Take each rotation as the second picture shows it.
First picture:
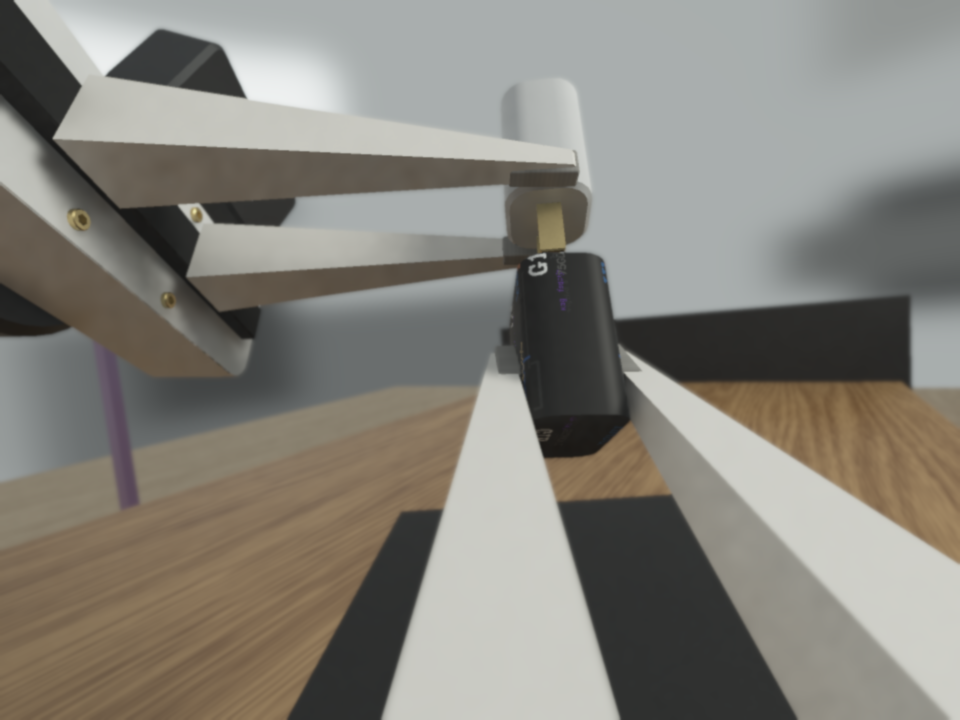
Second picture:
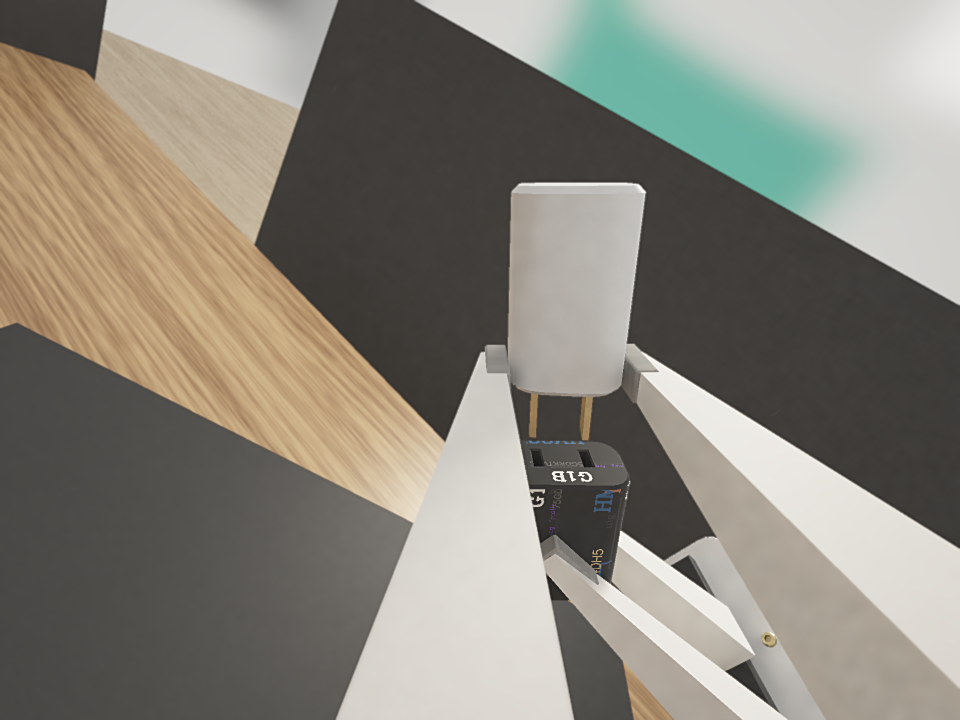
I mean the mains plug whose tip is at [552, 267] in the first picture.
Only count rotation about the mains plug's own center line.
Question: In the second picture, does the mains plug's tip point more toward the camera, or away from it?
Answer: Away

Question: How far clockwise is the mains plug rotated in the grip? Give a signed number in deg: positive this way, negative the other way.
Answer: +7

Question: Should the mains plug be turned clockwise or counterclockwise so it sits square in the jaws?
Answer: Counterclockwise
